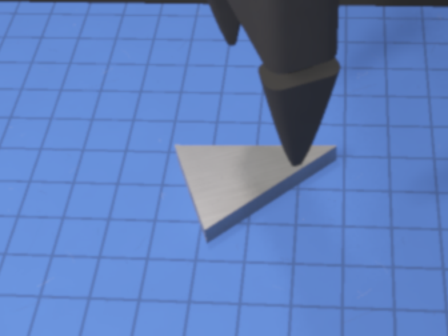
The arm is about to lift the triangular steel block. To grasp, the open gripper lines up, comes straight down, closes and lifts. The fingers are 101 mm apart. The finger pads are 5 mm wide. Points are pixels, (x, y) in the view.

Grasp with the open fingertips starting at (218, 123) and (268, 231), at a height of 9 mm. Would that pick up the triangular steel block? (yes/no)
yes
